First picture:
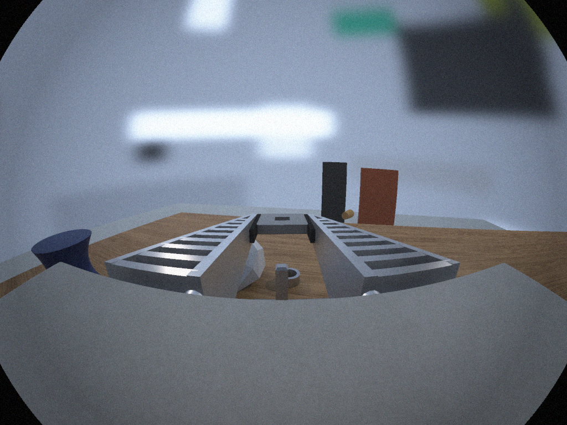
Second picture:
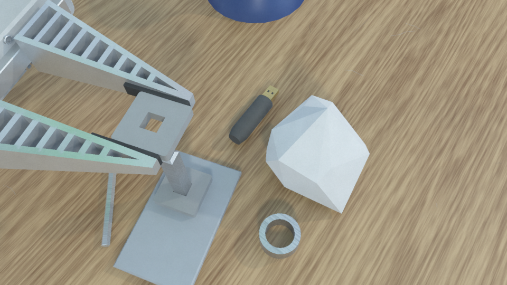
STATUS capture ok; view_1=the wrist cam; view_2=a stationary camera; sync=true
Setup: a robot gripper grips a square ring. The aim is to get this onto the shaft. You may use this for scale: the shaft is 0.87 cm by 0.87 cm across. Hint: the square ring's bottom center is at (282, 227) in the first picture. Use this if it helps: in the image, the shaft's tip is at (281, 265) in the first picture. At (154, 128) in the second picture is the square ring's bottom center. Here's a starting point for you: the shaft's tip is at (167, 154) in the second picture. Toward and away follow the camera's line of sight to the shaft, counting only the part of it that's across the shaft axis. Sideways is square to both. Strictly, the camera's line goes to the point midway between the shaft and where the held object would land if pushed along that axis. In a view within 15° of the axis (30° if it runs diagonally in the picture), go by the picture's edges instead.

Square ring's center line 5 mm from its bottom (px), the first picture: (282, 219)
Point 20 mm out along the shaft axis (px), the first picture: (281, 238)
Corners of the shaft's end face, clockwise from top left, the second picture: (165, 148), (174, 151), (170, 160), (161, 157)
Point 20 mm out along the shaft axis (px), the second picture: (159, 135)
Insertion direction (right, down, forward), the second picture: [0.03, 0.50, 0.87]
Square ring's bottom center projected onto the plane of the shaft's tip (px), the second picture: (166, 154)
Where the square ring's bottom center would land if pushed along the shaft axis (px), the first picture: (282, 265)

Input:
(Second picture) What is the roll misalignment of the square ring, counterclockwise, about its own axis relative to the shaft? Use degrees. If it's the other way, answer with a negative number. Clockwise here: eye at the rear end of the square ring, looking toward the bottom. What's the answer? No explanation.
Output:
0

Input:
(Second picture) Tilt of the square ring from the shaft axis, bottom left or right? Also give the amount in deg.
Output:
0 degrees

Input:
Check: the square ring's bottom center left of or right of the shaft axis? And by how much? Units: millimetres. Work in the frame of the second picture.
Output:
Left, 1 mm
